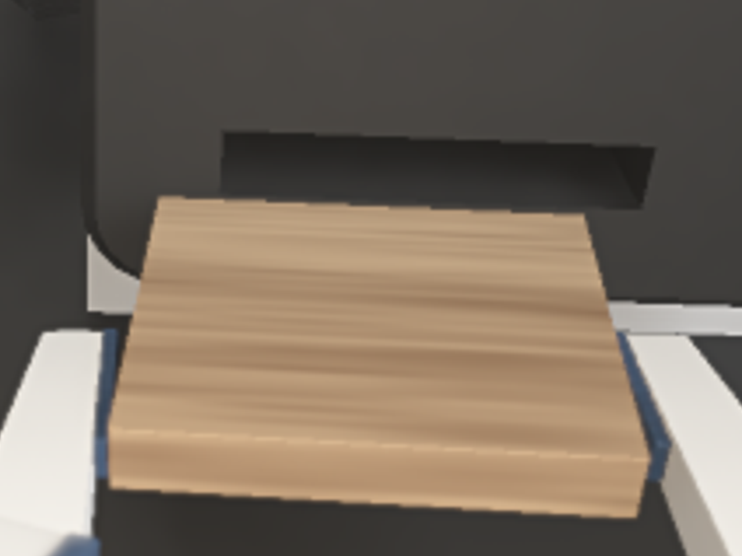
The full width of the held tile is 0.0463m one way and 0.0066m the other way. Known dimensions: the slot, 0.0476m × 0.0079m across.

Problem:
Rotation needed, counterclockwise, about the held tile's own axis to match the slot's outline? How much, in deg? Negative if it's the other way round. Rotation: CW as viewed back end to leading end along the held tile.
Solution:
-2

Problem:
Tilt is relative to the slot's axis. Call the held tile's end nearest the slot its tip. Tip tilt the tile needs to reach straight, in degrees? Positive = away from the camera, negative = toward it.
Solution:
-2°

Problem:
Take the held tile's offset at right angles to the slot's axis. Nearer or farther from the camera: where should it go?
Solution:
nearer

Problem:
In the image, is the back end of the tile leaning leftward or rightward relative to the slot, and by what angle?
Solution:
Leftward, 4°

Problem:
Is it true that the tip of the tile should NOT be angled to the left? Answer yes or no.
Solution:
no

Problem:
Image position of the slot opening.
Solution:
(435, 170)

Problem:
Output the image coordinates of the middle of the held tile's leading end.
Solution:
(366, 231)

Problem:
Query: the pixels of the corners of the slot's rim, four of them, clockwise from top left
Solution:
(223, 130), (656, 146), (641, 210), (219, 194)

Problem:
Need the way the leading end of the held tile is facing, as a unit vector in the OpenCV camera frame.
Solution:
[0.10, -0.56, 0.82]

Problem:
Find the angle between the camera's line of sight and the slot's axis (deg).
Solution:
28°

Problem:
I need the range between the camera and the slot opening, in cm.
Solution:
17.2 cm

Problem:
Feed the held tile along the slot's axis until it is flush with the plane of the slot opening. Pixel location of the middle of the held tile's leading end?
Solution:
(363, 215)

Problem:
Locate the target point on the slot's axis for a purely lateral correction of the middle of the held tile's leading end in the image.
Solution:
(439, 186)

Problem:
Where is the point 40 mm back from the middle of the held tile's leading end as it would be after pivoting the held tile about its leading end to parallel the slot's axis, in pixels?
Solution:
(408, 450)
